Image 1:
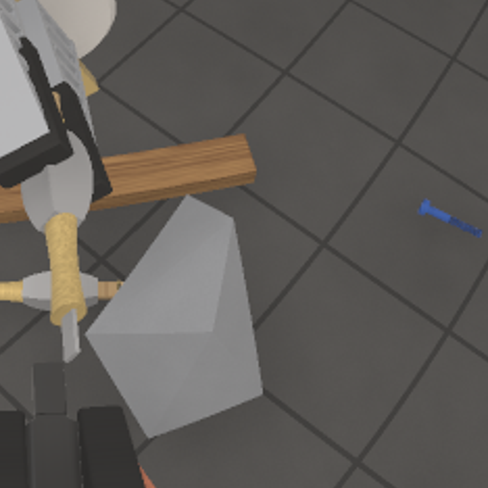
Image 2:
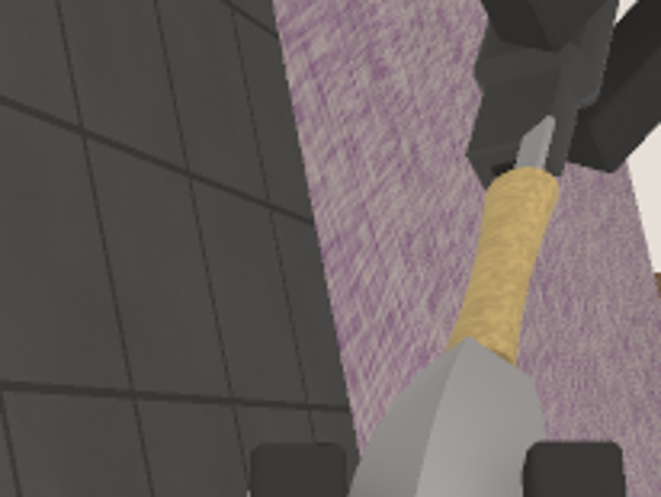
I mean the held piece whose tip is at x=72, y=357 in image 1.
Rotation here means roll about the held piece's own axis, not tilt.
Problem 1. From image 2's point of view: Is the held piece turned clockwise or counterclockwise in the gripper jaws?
clockwise
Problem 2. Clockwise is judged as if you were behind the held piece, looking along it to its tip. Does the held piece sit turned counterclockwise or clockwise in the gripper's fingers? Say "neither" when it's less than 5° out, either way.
clockwise
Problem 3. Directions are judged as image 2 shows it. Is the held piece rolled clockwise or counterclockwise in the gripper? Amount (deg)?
32° clockwise
